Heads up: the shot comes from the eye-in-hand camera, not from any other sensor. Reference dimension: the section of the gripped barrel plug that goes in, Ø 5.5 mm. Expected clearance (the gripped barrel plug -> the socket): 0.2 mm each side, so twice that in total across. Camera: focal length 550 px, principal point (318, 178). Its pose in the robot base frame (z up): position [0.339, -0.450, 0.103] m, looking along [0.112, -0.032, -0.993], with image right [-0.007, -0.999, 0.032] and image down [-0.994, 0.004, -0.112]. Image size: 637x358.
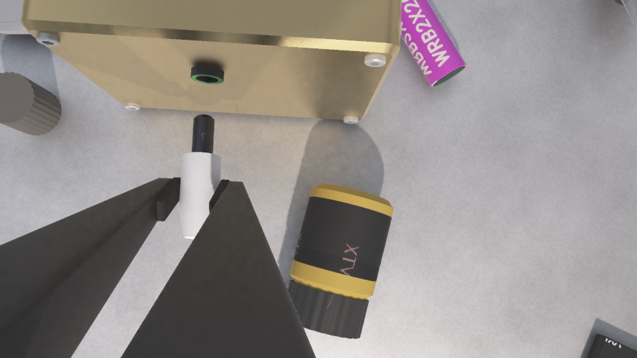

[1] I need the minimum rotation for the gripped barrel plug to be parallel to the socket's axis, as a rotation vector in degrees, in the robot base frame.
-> [0, -6, -2]

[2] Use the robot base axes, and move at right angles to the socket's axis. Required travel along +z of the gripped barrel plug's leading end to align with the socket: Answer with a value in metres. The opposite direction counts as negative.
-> -0.001

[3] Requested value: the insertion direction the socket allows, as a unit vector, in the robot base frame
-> [1.00, -0.06, 0.00]

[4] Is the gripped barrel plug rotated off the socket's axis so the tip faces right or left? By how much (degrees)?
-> 1° left

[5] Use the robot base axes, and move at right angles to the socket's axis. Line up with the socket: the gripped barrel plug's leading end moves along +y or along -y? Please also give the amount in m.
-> 0.000 m

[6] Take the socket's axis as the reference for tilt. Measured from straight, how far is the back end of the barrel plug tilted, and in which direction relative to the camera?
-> 6°, toward the camera

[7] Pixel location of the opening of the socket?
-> (207, 79)

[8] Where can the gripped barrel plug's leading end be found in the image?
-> (204, 116)

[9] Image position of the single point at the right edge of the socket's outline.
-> (218, 80)

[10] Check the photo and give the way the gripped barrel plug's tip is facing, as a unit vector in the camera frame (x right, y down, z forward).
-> [0.01, -0.98, 0.21]

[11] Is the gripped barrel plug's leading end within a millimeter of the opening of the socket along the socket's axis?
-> No

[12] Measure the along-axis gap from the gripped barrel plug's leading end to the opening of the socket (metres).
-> 0.010

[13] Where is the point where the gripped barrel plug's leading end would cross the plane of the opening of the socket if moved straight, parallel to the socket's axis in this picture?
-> (207, 78)

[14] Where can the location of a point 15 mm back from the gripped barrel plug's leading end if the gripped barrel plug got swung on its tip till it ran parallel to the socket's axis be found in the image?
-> (199, 173)
